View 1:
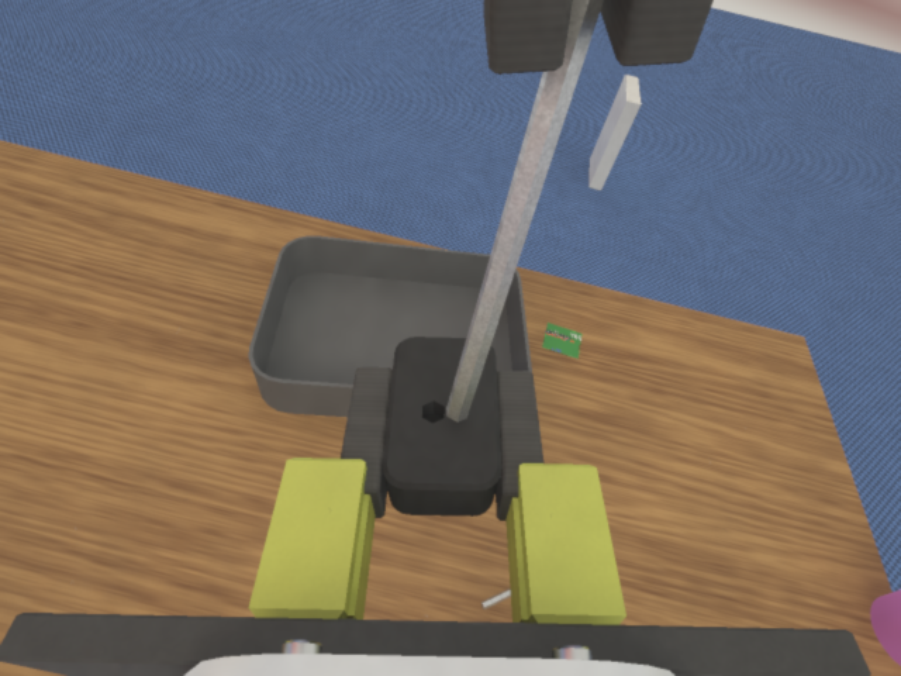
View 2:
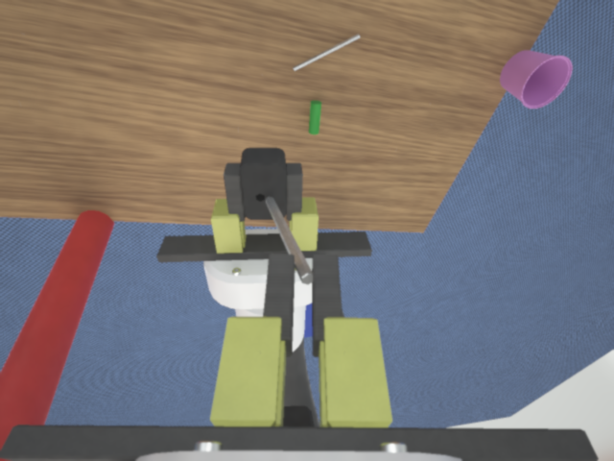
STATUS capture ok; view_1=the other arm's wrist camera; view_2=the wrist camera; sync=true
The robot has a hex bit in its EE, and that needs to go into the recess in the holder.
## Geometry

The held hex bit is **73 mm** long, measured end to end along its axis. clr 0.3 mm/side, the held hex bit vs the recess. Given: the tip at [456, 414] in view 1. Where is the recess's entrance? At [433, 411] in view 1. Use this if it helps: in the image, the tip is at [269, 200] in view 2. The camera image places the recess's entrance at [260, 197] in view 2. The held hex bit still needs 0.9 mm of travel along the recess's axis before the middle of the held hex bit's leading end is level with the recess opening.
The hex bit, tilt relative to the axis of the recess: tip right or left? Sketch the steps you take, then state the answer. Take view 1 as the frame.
Tip at [456, 414]
50 mm back along its center line: [535, 157]
If it were straight, that would be at [471, 202]
The difference has a component of 71.9 px right
At about 8.06 px/mm, that's 71.9 / 8.06 = 8.9 mm
Its tail end leans asin(8.9 / 50) = 10° that way, so its tip points left
=> Left

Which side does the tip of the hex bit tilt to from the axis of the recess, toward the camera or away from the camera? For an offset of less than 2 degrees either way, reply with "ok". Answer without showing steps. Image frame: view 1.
Toward

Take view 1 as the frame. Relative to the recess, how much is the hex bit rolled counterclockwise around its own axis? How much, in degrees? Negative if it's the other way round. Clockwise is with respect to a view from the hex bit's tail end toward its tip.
2

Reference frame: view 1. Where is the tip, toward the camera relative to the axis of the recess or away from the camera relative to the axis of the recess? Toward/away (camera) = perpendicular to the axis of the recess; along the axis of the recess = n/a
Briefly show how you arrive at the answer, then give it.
View 1: tip at [456, 414], recess at [433, 411]
View 2: tip at [269, 200], recess at [260, 197]
Let g be the gap along the axis, d the offset away from view 1's camera, and s the offset to the right in view 1
s ≈ 4.5 mm
In view 1 it looks -0.5 mm out along the axis: 0.47 g + 0.88 d - 0.04 s = -0.5
In view 2 it looks 0.9 mm out along the axis: 0.59 g - 0.8 d - 0.07 s = 0.9
Solving: g = 0.9 mm, d = -0.8 mm
=> Toward
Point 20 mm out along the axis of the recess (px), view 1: [432, 353]
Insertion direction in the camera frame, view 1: [-0.02, 0.60, 0.80]
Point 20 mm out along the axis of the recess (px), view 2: [259, 223]
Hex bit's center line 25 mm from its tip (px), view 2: [278, 219]
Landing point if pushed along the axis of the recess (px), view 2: [269, 199]
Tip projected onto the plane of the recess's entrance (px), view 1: [456, 416]
